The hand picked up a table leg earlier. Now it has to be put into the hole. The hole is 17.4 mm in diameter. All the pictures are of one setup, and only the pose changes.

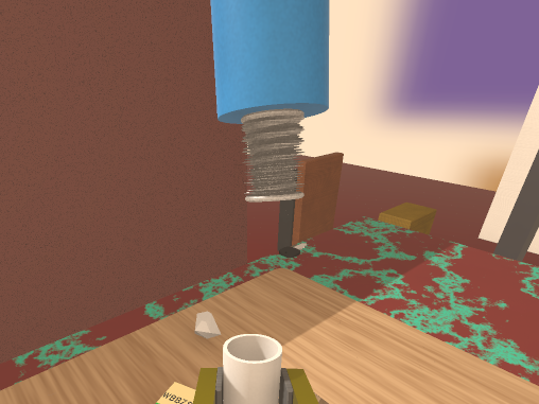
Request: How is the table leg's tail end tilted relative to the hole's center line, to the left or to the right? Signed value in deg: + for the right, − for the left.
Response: -5
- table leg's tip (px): (274, 199)

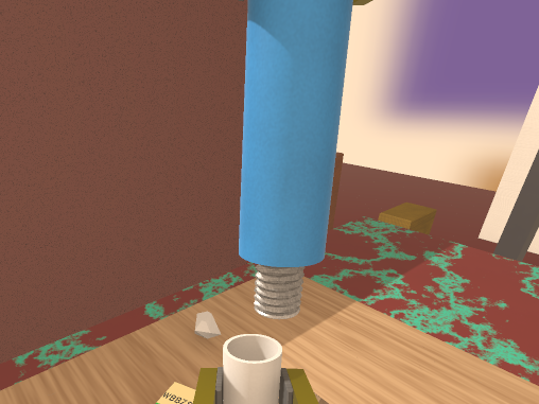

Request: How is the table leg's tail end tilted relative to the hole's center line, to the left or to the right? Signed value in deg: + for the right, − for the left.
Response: 0
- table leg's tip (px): (276, 309)

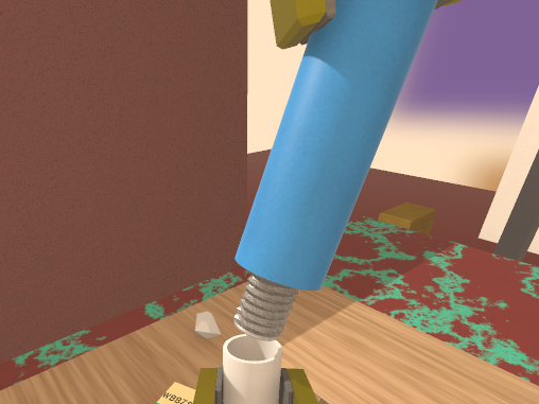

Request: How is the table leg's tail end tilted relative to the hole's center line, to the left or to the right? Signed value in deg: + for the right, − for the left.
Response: 16
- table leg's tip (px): (256, 329)

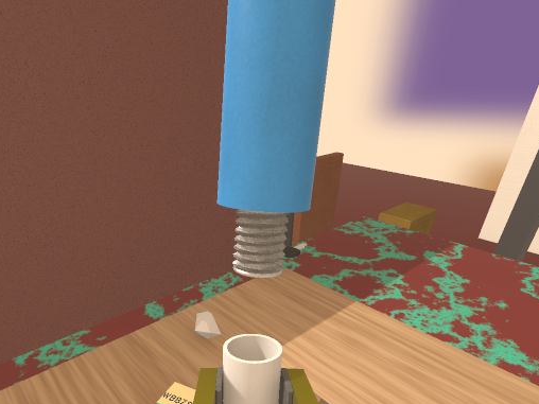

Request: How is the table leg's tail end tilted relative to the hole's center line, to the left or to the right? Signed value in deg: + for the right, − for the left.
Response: 3
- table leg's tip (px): (257, 270)

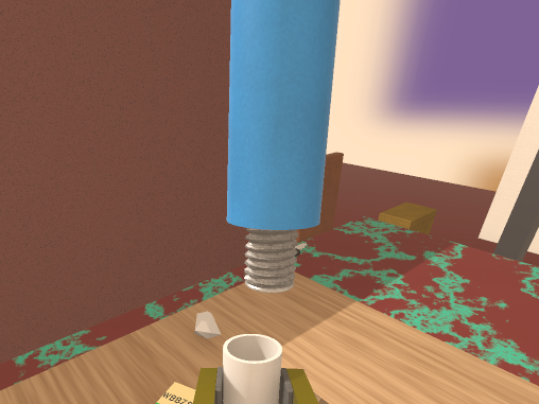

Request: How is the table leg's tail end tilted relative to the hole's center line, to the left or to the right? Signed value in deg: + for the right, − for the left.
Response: 0
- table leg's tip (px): (269, 284)

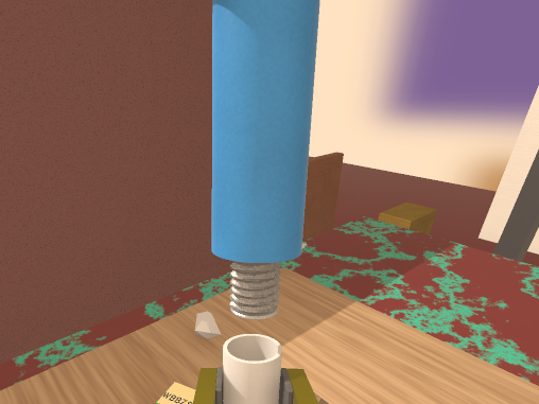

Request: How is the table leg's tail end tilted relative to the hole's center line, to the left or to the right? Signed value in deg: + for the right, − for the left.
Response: 0
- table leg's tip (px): (254, 310)

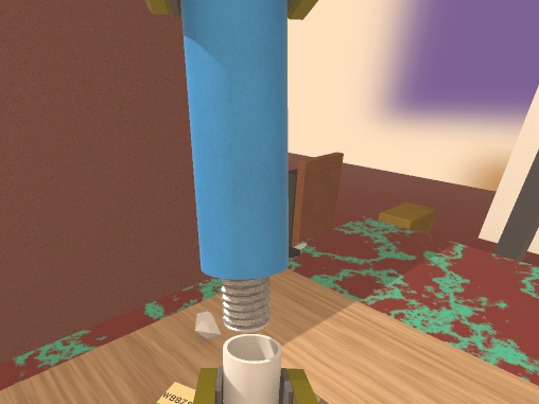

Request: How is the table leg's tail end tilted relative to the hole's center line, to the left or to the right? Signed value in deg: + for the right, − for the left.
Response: -4
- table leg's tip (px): (246, 322)
